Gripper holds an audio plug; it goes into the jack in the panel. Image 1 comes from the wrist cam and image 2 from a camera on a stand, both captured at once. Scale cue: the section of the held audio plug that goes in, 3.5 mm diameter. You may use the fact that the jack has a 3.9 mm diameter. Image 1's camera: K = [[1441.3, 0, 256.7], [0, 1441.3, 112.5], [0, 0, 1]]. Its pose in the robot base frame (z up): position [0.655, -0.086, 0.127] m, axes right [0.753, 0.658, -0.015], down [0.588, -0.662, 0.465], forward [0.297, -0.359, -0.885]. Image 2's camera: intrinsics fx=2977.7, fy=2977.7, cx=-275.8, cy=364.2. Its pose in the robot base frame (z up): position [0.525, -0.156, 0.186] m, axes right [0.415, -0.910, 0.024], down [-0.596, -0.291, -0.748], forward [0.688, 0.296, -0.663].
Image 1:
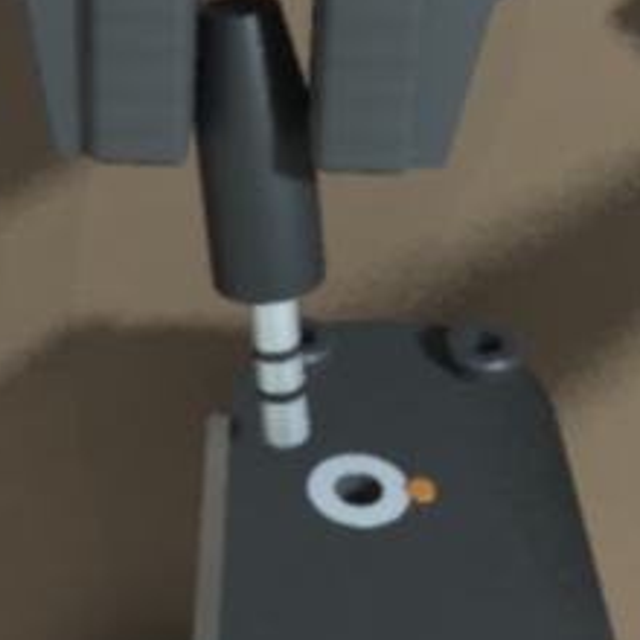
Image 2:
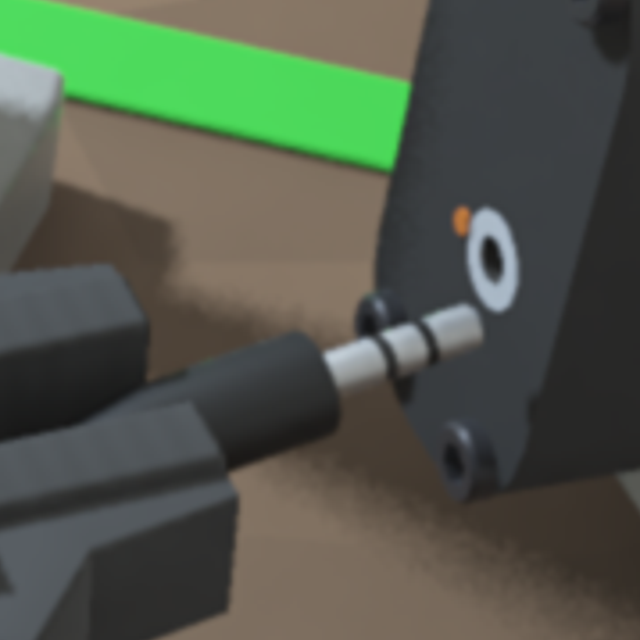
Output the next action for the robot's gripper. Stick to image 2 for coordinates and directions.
Swing the audio plug's back end 10° toward the top of the picture, pivoting on its leading end. Move the audio plug 4.6 mm toward the top of the picture and 3.5 mm to the far side. Then guide it straight in.
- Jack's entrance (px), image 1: (358, 489)
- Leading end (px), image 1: (286, 438)
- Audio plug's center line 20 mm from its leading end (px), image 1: (261, 201)
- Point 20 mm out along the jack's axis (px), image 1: (378, 273)
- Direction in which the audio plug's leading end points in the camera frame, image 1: [0.10, 0.92, 0.37]
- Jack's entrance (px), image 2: (492, 260)
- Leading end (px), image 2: (475, 325)
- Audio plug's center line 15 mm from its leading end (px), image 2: (299, 387)
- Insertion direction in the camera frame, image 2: [0.97, -0.15, 0.20]
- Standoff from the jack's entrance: 3.9 mm
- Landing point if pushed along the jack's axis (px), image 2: (523, 317)
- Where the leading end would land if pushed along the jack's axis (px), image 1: (284, 478)
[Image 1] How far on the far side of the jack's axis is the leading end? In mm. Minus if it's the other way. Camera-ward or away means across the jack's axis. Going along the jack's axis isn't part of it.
+0.5
